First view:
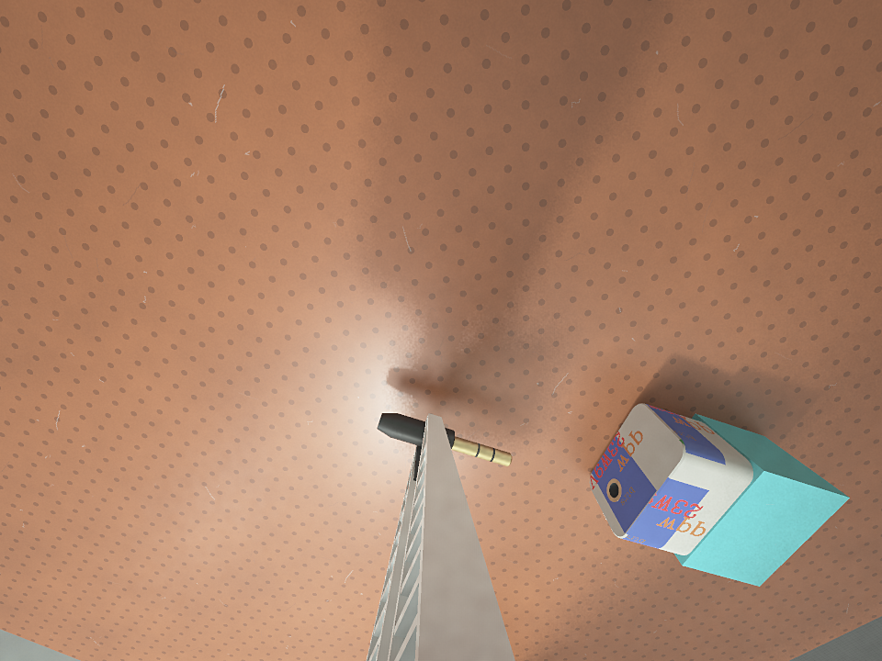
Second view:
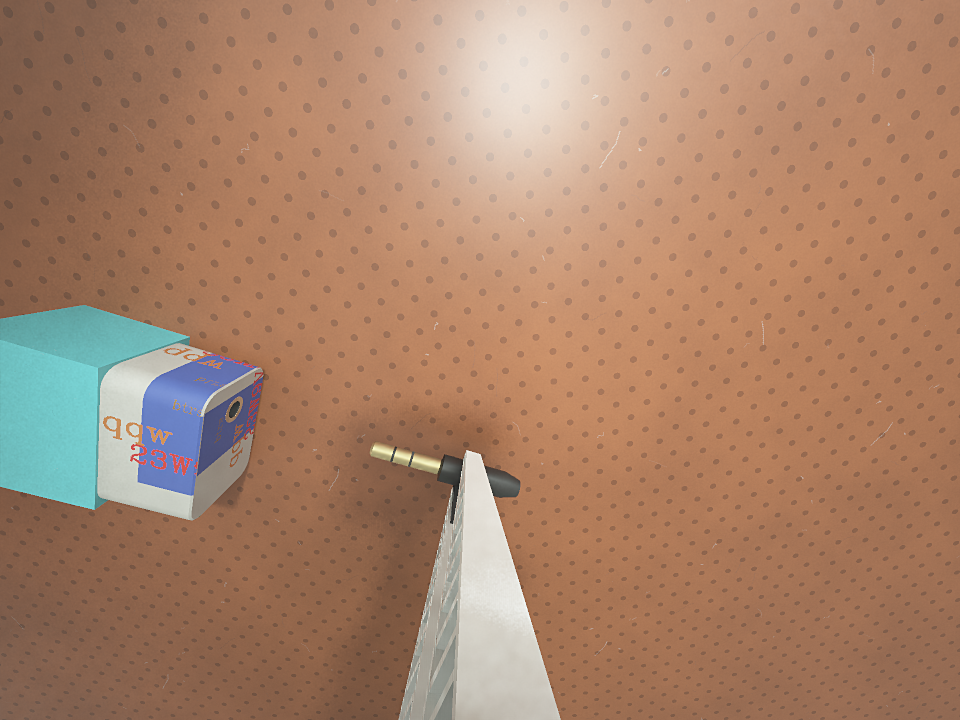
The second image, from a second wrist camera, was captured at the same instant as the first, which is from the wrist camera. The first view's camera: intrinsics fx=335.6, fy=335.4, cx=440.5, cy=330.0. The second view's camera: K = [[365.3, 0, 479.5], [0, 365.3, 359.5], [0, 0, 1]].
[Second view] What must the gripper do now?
It's lined up and straight, so push it straight in.
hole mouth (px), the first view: (614,490)
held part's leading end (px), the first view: (510,460)
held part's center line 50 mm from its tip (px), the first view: (409,429)
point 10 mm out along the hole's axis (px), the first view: (595,484)
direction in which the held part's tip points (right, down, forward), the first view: [0.95, 0.31, 0.09]
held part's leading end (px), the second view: (371,448)
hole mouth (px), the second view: (234,409)
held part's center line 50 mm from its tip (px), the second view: (485,479)
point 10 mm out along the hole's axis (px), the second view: (260,416)
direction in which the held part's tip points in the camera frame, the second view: [-0.95, -0.30, -0.12]
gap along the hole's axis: 55 mm
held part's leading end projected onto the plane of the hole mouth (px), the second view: (234,408)
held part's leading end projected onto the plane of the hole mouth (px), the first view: (613,490)
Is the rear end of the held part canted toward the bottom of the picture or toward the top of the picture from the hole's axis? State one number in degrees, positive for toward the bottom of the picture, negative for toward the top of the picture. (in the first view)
-0.5
